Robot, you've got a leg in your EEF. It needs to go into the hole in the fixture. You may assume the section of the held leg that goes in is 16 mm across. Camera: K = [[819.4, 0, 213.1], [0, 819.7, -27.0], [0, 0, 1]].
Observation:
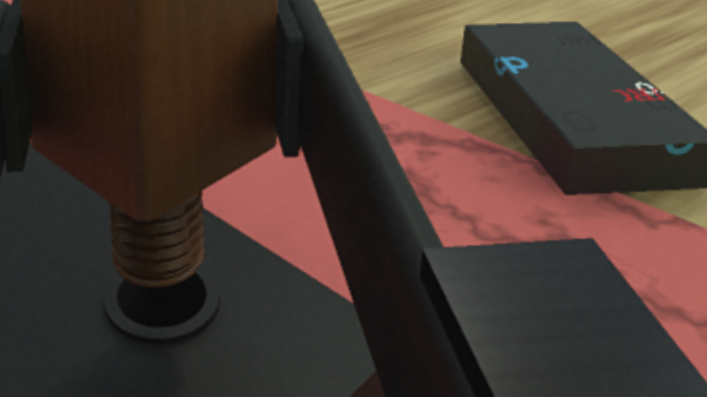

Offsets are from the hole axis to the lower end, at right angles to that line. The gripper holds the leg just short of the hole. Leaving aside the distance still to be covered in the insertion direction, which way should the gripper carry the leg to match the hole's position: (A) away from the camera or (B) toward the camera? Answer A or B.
A
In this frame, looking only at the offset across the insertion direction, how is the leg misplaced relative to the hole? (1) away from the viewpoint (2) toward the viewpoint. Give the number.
2
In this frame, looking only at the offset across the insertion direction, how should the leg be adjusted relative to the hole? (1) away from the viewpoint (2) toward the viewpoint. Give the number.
1
